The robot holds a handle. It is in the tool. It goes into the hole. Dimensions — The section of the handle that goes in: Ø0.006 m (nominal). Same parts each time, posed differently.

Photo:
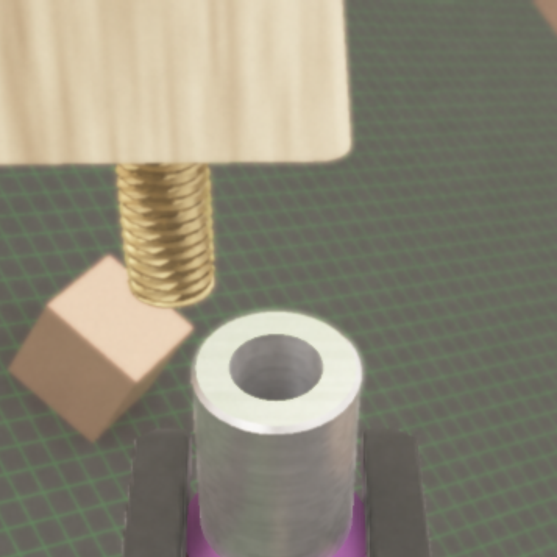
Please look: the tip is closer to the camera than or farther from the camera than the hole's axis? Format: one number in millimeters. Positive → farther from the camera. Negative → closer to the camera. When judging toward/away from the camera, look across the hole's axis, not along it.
-1.5

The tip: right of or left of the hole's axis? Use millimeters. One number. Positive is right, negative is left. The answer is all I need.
-7.1

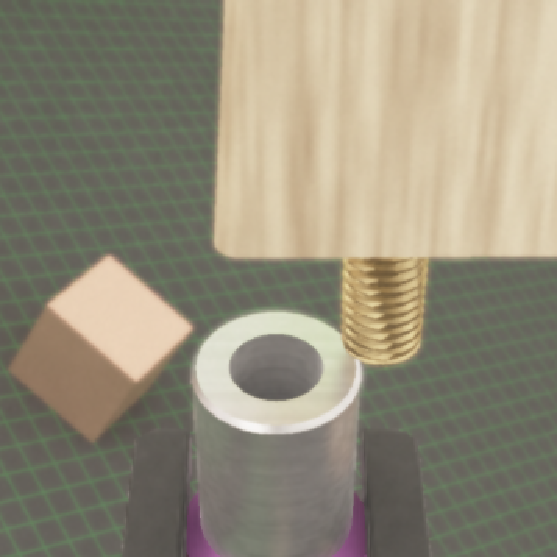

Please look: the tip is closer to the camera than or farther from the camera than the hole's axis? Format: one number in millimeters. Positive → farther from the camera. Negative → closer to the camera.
1.7

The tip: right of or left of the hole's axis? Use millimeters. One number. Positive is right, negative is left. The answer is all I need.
7.6

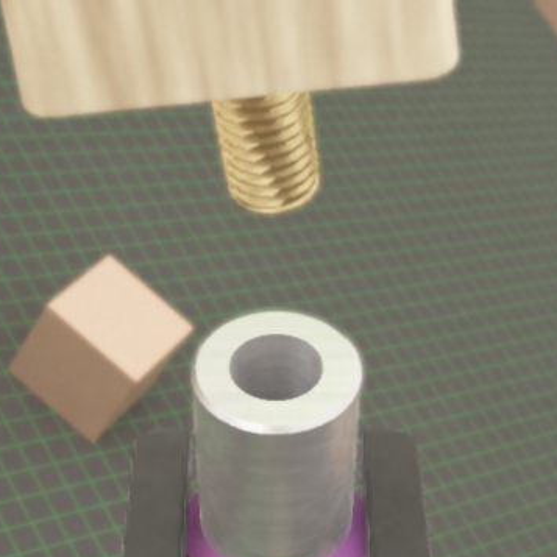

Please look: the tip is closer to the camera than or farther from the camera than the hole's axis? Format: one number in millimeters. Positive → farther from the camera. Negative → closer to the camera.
-0.2

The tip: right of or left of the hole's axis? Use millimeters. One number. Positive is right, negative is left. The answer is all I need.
-0.1

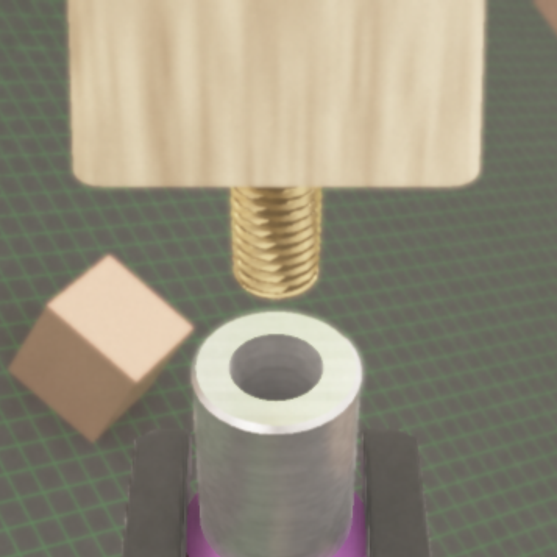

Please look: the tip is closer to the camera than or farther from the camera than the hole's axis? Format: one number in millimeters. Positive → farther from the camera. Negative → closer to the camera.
0.0

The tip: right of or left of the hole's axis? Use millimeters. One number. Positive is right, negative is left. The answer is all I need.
0.0

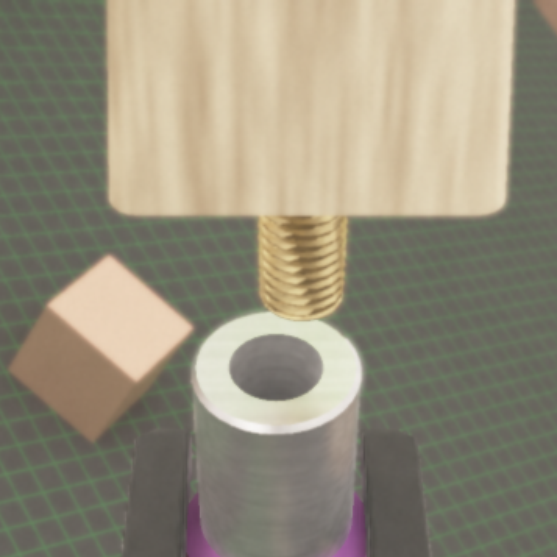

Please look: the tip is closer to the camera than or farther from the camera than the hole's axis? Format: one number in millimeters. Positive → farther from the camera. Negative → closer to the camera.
0.3

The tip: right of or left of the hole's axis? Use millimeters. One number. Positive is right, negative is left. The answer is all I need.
1.8

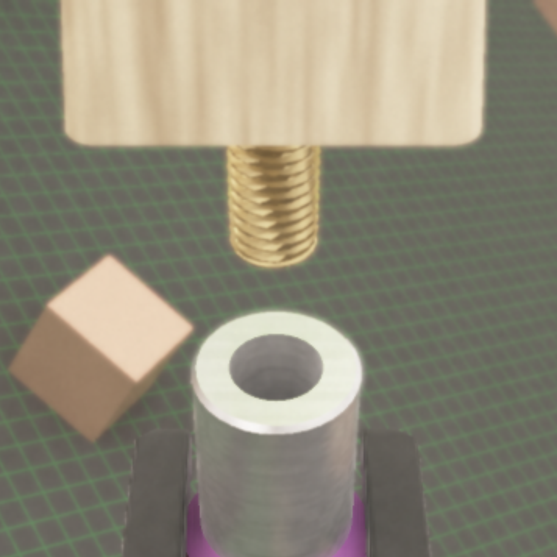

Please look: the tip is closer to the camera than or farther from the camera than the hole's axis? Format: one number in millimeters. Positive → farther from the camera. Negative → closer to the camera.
0.1

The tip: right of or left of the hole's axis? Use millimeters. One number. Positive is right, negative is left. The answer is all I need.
-0.2

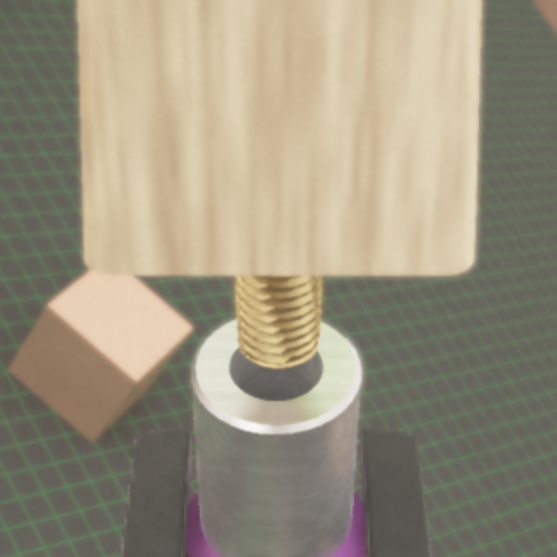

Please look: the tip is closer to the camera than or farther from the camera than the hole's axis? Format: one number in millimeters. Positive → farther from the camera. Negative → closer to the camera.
-1.3

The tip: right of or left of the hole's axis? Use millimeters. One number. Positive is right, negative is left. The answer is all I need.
0.2

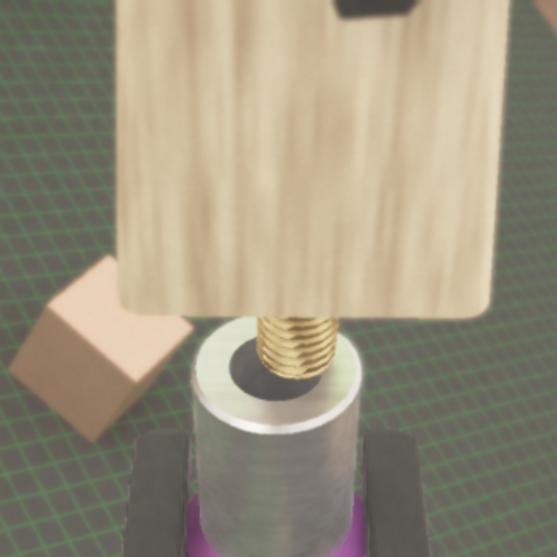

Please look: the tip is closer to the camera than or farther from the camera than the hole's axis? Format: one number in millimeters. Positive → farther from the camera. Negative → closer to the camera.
1.3

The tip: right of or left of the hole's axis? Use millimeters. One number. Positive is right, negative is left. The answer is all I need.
1.5
